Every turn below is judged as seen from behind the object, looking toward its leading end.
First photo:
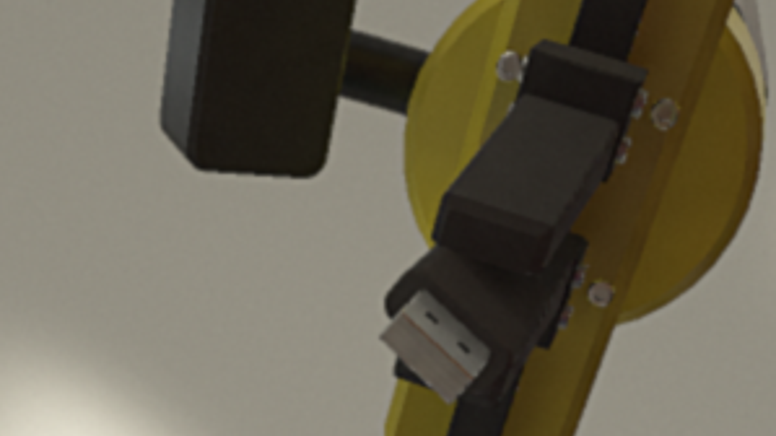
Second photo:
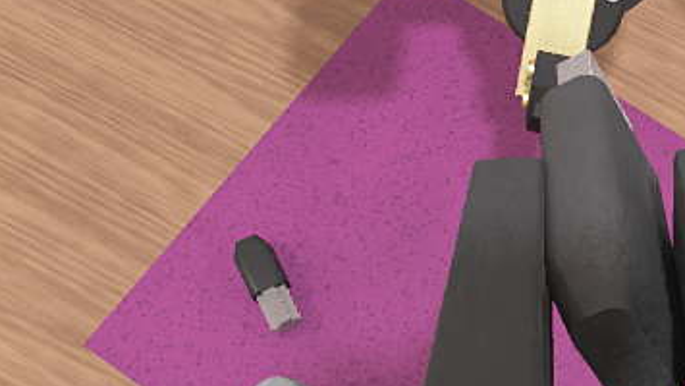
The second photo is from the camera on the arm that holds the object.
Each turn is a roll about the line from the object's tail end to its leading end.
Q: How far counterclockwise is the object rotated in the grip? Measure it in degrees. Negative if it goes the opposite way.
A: 25

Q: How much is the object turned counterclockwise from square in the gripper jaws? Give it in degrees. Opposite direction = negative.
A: 25
